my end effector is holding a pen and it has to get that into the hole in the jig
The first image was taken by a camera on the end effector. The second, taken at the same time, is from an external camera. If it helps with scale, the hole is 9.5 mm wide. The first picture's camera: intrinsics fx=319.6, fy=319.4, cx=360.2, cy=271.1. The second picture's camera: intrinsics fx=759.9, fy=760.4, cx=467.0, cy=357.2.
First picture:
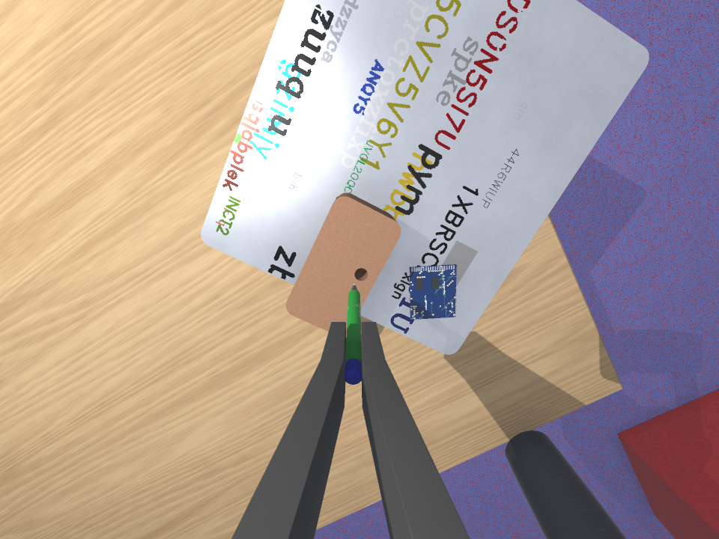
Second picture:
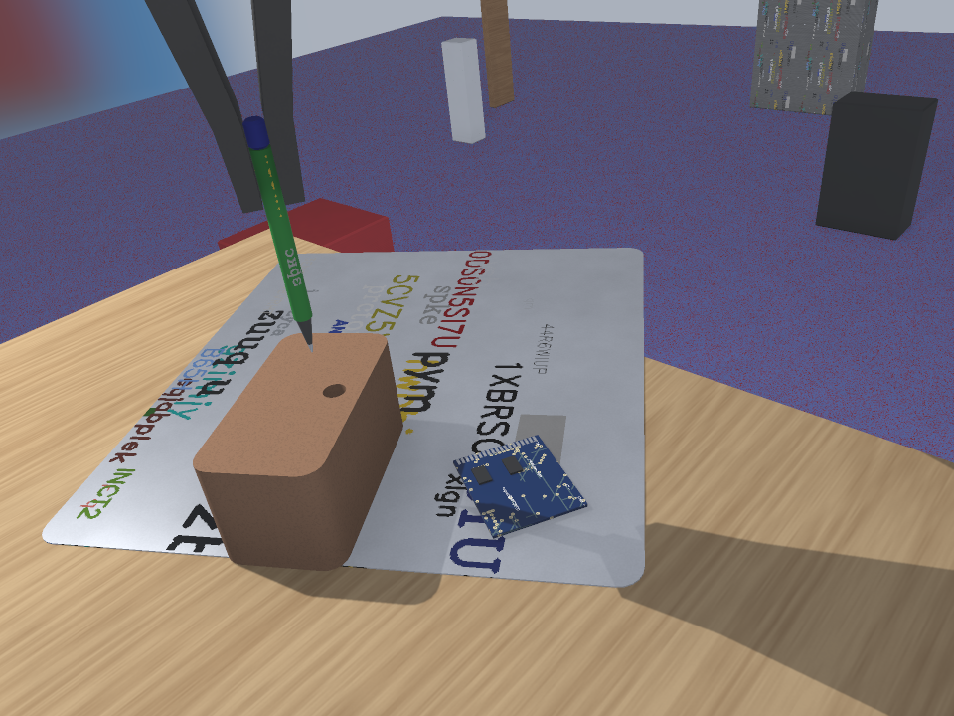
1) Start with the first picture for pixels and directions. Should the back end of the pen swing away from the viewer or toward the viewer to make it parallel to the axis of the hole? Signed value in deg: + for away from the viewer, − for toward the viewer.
-5
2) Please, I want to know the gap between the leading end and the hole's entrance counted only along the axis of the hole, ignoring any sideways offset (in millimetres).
20.1 mm
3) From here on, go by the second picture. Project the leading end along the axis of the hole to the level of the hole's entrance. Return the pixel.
(322, 393)
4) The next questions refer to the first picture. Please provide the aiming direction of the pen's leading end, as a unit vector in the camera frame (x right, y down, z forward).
[-0.01, -0.37, 0.93]
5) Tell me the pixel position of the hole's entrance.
(361, 274)
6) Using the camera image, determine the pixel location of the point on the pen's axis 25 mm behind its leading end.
(354, 301)
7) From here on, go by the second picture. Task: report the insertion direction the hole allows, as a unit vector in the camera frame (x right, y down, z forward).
[0.11, 0.84, 0.53]
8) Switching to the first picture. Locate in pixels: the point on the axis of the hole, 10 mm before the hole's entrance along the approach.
(361, 278)
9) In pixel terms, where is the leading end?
(354, 283)
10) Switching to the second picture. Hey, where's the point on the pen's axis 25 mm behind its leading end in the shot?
(298, 297)
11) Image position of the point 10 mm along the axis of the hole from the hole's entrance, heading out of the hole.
(329, 370)
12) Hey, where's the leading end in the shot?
(312, 351)
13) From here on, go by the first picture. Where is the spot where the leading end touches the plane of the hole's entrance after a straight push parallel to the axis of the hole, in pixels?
(354, 274)
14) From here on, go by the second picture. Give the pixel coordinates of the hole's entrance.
(334, 390)
